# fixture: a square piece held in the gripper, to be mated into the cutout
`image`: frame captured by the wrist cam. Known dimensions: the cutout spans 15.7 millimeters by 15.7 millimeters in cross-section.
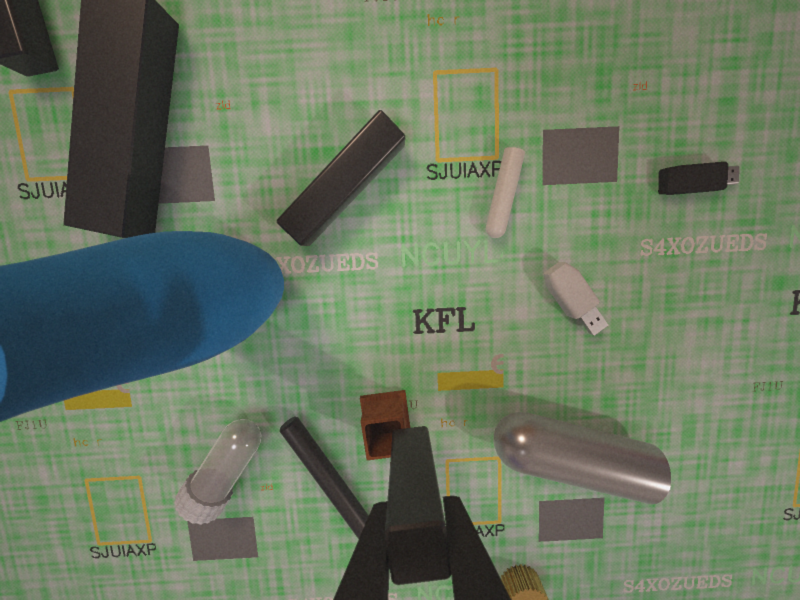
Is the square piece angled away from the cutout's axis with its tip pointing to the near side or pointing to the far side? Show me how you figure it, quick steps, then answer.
If it were straight, the square piece would be seen about 31° from end-on
It's seen about 24° from end-on
Its tail end leans 31 - 24 = 7° to the near side, so its tip points to the far side
Final answer: Far side

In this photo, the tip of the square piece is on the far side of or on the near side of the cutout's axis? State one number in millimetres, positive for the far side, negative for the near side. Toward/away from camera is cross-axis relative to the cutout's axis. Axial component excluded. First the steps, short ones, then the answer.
Tip at (412, 444), cutout at (384, 439)
Gap along the axis ≈ 3.7 mm
Pushed straight in, it lands at (411, 440)
Its miss has a component of 1.7 px to the far side
Scale that way ≈ 2.13 px/mm
Offset = 1.7 / 2.13 = 0.8 mm
Final answer: 0.8

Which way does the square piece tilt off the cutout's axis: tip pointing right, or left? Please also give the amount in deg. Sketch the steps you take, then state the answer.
Tip at (412, 444)
50 mm back along its center line: (416, 521)
If it were straight, that would be at (420, 539)
The difference has a component of 3.8 px left
At about 3.47 px/mm, that's 3.8 / 3.47 = 1.1 mm
Its tail end leans asin(1.1 / 50) = 1° that way, so its tip points right
Final answer: 1° right

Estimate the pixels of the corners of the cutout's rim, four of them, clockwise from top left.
(364, 424), (400, 419), (404, 453), (369, 457)

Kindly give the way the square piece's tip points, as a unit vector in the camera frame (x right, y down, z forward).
[0.01, -0.03, 1.00]

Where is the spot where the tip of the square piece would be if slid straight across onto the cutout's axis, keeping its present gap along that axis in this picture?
(384, 443)

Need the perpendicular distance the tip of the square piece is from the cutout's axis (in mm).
11.9
